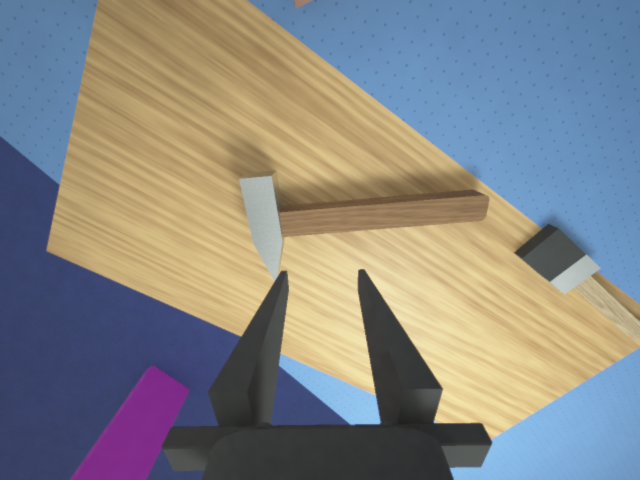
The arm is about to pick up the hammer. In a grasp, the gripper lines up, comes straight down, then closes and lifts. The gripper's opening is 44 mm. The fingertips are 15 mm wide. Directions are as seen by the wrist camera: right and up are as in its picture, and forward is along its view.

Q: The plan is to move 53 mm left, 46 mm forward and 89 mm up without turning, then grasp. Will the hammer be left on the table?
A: Yes.
